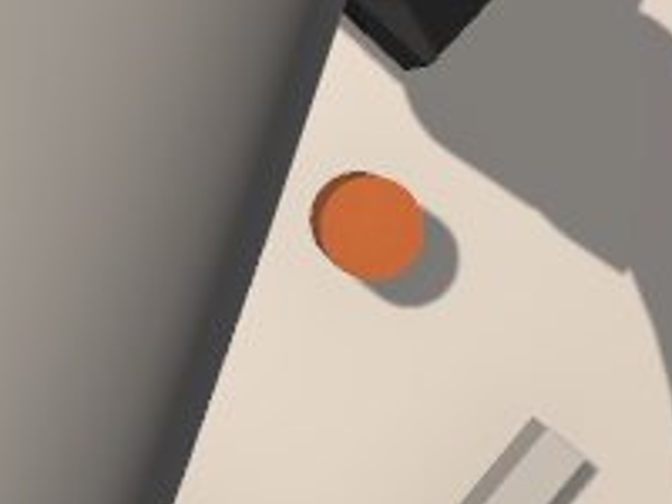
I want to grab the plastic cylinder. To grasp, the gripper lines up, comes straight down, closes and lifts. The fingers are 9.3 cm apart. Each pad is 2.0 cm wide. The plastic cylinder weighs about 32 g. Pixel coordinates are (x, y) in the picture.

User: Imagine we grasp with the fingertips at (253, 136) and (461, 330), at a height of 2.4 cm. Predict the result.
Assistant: It's held firmly, and lifts cleanly.
